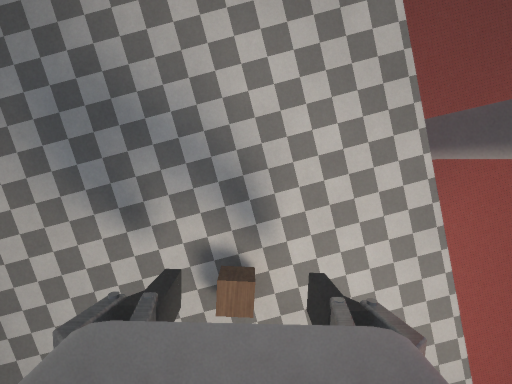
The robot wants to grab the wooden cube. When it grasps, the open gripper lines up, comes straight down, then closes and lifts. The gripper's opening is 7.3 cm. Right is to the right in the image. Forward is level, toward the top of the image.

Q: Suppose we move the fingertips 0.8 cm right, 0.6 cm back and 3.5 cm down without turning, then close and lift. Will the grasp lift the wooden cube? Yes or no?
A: Yes

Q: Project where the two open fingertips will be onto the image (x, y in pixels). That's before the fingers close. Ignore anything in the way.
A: (205, 273) and (308, 276)

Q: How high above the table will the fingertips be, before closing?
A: 0.8 cm

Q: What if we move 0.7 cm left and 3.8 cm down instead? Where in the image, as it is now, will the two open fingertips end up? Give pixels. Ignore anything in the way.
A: (185, 263) and (287, 266)

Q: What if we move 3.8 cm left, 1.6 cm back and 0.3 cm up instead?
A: (114, 318) and (242, 321)

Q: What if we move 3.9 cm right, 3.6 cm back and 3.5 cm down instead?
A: (250, 313) and (350, 315)

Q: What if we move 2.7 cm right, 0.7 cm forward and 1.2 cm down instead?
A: (229, 268) and (346, 271)
